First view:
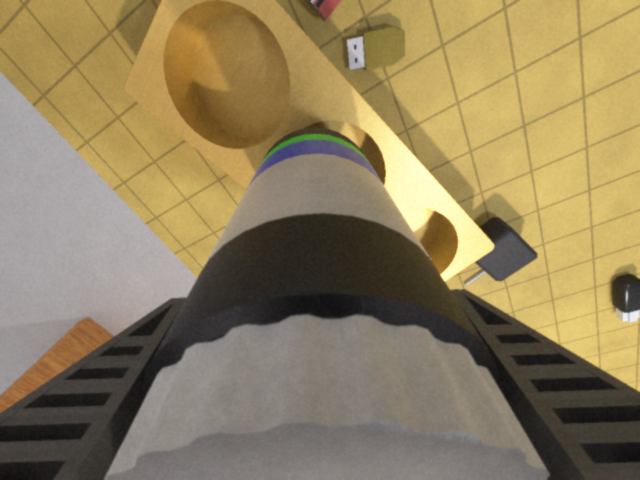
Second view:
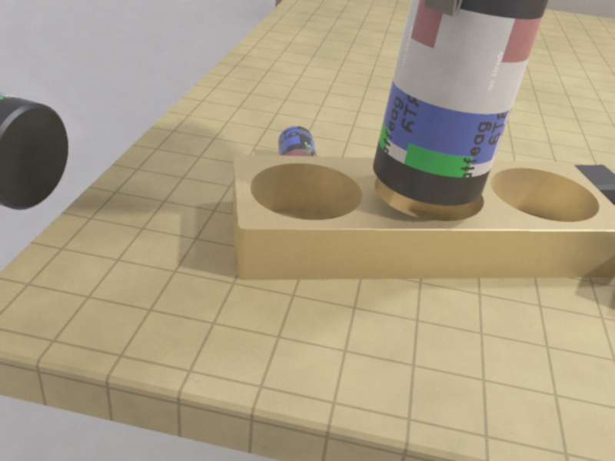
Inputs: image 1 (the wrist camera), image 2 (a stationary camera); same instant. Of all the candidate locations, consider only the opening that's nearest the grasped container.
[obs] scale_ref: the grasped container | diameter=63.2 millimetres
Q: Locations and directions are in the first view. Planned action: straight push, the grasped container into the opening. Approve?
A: Not yet. Tilt the grasped container's tail end 4° left, pivoting on its leading end. Move the grasped container 8.7 mm right and 1.7 mm closer to the camera. Then guide it straight in.
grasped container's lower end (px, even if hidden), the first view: [315, 187]
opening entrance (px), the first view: [331, 179]
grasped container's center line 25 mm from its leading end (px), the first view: [315, 205]
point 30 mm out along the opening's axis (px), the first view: [330, 197]
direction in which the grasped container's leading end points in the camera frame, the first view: [-0.02, -0.54, 0.84]
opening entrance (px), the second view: [429, 191]
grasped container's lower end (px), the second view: [426, 179]
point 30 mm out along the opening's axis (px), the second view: [439, 145]
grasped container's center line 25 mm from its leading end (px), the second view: [438, 139]
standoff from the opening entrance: 11.6 mm
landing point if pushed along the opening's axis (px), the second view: [422, 197]
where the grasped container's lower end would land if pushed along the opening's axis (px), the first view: [316, 180]
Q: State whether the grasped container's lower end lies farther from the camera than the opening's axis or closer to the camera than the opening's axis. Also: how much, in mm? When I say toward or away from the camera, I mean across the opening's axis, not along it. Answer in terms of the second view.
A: 8.4 mm closer
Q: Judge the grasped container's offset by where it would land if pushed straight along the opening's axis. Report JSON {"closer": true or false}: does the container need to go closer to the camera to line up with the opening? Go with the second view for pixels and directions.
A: {"closer": false}
